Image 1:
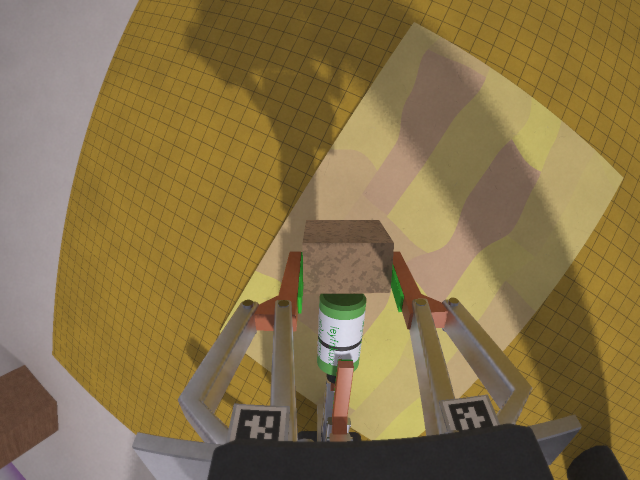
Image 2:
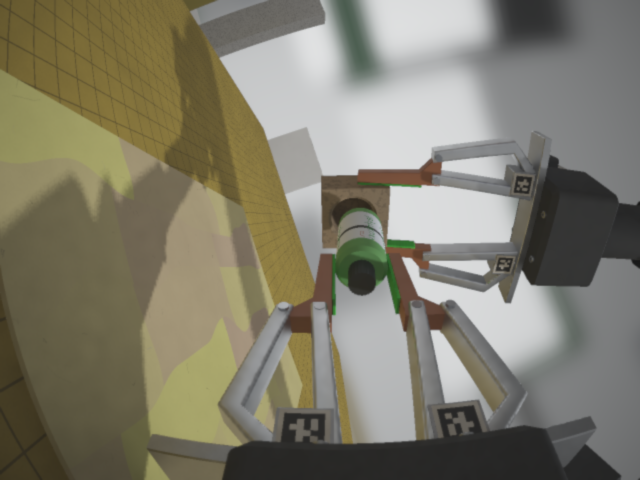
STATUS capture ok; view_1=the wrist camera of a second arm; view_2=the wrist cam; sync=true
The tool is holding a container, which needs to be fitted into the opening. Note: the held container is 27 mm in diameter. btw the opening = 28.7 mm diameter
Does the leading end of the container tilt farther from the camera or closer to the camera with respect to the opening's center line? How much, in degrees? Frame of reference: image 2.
Farther, 2.8°
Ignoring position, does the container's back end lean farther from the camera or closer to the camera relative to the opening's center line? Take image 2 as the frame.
Closer
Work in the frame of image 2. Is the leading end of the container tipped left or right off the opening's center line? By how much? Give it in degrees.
Right, 4.3°
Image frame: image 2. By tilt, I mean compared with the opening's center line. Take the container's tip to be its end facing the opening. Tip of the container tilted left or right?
Right
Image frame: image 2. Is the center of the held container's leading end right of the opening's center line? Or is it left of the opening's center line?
Right
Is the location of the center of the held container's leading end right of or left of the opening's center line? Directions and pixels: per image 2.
Right
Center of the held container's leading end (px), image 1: (343, 295)
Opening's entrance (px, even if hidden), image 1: (343, 275)
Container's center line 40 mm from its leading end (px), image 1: (339, 349)
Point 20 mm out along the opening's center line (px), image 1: (342, 306)
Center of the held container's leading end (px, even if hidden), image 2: (359, 226)
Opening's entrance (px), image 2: (353, 218)
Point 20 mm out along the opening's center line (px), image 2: (355, 233)
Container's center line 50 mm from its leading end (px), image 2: (361, 268)
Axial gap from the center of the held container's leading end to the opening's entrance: 11 mm
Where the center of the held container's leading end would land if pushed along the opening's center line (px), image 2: (358, 218)
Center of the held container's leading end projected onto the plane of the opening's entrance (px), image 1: (343, 277)
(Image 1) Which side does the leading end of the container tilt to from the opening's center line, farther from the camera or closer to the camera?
Closer
